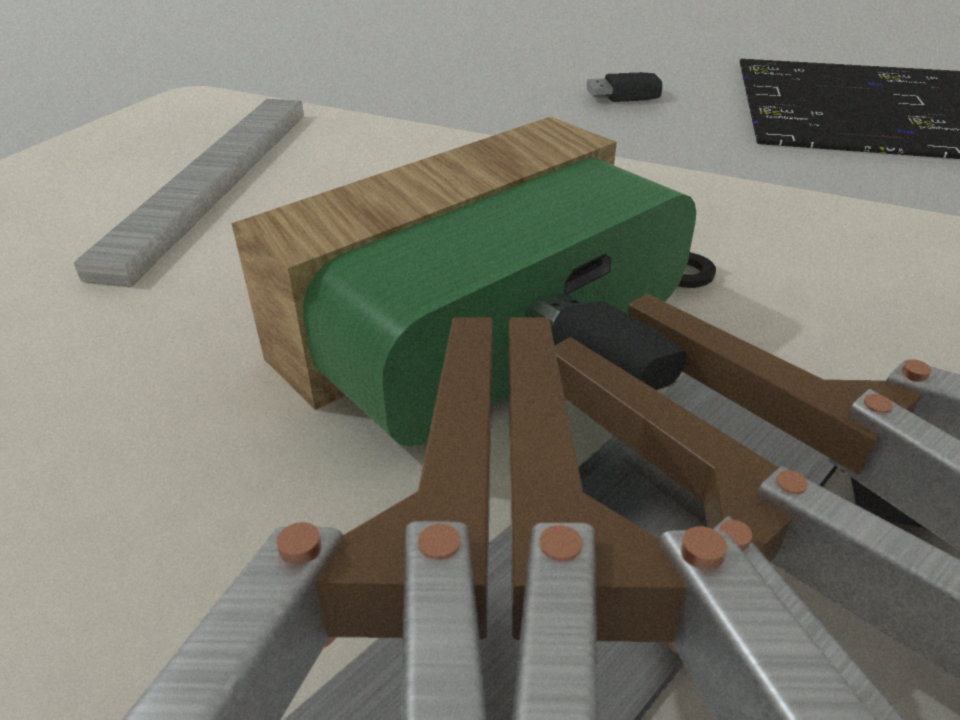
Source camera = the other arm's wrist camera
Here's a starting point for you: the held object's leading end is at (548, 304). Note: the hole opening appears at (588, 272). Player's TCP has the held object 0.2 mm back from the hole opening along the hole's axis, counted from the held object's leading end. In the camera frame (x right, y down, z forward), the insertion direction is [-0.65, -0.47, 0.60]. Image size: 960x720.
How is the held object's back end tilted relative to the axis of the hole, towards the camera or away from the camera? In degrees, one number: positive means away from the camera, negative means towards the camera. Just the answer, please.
0
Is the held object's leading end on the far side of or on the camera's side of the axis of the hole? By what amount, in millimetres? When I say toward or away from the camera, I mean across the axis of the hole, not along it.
8.0 mm to the camera's side
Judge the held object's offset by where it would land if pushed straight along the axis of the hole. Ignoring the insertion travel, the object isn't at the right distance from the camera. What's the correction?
Move it farther from the camera.
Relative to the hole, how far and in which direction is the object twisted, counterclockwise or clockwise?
It's twisted 17° clockwise.
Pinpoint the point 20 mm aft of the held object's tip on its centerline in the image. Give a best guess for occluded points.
(616, 344)
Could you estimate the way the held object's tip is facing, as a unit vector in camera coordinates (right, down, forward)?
[-0.65, -0.47, 0.60]
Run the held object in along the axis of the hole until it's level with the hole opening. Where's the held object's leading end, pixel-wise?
(547, 303)
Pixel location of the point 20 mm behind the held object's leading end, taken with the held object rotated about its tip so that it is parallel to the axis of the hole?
(616, 344)
